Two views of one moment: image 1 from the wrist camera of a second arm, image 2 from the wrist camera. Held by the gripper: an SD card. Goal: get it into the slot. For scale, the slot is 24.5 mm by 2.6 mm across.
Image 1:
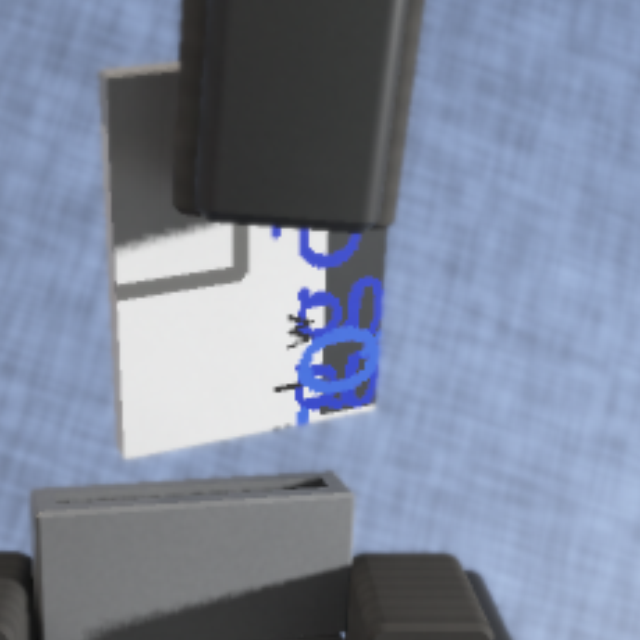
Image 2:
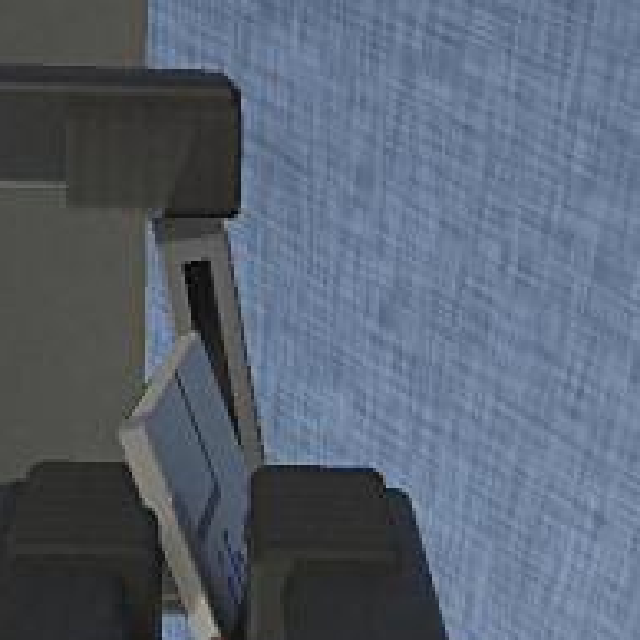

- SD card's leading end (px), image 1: (249, 430)
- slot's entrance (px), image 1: (192, 490)
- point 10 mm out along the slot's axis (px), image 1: (193, 381)
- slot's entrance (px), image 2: (217, 387)
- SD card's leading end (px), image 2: (231, 455)
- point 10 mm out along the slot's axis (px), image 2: (226, 418)
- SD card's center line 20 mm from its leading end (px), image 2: (204, 525)
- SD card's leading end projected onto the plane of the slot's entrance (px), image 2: (226, 438)
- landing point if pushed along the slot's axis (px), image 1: (247, 486)
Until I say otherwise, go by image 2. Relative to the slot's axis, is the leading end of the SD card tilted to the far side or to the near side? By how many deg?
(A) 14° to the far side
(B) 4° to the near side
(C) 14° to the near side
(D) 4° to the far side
D
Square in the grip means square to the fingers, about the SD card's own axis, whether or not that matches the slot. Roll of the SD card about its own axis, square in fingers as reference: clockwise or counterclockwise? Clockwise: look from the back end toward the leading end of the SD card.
counterclockwise
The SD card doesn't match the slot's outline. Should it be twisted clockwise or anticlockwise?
clockwise
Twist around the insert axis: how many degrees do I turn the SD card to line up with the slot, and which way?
10°, clockwise
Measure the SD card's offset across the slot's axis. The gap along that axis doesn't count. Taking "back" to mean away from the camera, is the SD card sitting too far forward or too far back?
too far back
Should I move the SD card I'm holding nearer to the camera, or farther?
I should move it nearer.
